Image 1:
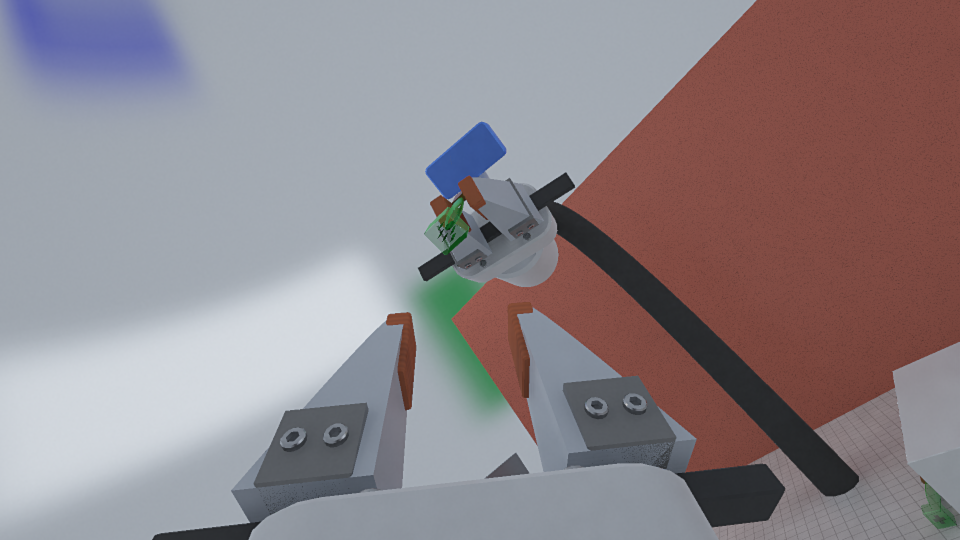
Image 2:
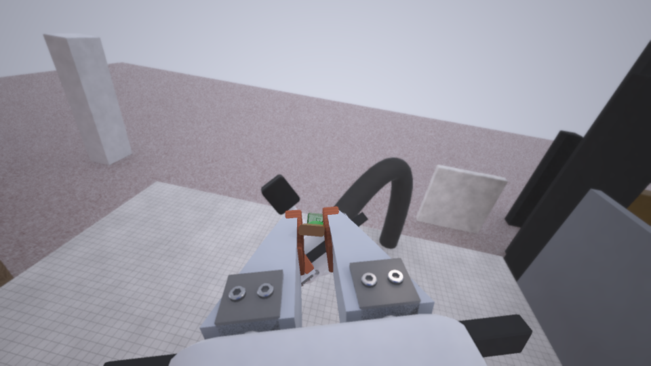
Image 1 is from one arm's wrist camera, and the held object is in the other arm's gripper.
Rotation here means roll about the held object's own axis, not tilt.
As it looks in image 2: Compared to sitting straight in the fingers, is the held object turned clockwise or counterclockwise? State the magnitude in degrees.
10 degrees clockwise
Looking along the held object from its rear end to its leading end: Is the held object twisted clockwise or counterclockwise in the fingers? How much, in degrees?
10 degrees clockwise
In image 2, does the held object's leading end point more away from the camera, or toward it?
Away
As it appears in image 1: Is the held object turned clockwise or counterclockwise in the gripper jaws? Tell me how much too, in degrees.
10 degrees counterclockwise
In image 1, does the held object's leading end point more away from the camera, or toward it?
Toward
